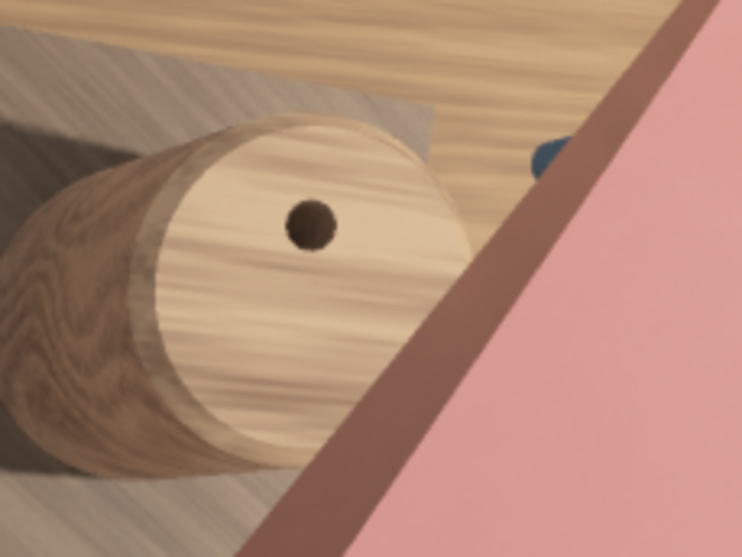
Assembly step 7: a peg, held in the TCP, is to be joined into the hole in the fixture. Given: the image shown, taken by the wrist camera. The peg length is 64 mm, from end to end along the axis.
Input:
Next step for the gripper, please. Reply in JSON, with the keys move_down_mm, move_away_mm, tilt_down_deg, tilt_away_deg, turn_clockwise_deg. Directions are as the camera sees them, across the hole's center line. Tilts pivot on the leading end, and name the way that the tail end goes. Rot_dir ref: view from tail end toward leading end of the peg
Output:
{"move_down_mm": 0.0, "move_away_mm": 0.0, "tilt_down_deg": 0, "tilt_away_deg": 0, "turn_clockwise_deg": 0}
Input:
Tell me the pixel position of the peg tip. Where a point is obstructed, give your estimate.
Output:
(552, 165)
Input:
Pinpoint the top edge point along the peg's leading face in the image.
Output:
(547, 141)
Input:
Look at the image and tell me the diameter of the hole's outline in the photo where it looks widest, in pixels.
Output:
52
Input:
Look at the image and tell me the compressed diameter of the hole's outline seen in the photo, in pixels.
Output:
51
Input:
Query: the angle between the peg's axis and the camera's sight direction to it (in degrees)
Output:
31
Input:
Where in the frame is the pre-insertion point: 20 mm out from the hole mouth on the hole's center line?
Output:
(405, 202)
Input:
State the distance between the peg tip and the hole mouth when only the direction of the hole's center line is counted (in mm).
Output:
47
